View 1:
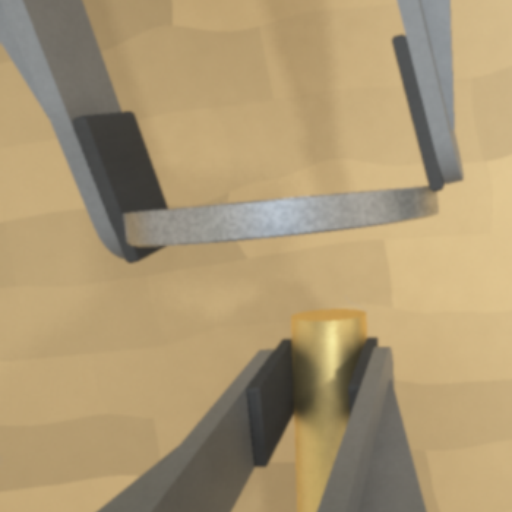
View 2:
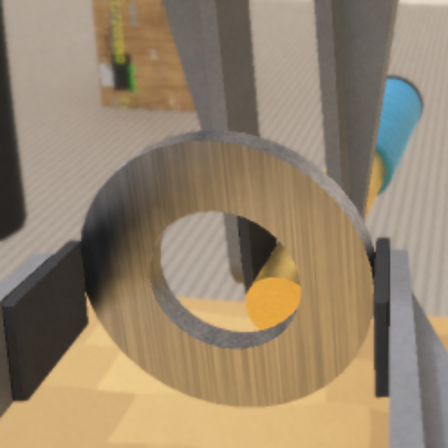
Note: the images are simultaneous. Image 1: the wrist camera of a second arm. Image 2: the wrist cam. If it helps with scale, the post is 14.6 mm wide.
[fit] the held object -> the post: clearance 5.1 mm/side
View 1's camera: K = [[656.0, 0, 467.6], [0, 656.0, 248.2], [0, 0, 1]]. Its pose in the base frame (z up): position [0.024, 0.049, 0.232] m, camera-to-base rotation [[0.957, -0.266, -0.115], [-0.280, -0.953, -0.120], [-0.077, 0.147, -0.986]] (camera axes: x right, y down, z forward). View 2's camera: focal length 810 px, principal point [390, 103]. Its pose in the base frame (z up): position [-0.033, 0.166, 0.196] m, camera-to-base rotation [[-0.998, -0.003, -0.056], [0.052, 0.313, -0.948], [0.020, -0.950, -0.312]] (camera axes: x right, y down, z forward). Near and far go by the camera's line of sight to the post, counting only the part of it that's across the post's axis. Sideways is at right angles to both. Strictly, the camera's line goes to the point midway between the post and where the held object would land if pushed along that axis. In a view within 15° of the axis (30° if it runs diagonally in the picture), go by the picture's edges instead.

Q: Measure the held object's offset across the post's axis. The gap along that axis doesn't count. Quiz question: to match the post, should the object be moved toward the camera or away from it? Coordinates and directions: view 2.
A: Away from it

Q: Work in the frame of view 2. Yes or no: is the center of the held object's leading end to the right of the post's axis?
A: No

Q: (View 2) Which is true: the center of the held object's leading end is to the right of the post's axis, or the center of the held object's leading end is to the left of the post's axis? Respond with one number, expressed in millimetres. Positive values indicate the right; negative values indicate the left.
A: -11.1

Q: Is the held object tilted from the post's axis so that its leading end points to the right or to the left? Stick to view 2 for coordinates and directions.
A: Left

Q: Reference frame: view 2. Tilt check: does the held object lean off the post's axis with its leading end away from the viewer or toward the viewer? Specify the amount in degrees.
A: Away, 4 degrees

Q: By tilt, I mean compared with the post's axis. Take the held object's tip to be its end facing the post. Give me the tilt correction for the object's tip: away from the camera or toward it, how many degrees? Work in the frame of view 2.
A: Toward the camera, 4°
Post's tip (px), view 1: [329, 314]
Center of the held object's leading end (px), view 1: [292, 226]
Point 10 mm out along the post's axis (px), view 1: [327, 264]
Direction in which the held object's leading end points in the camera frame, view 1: [0.09, 0.99, 0.11]
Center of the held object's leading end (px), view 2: [233, 266]
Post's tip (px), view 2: [281, 309]
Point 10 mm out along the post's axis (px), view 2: [262, 342]
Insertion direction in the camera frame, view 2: [0.21, -0.38, 0.90]
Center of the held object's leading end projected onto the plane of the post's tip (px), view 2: [271, 211]
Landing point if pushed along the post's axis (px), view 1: [296, 336]
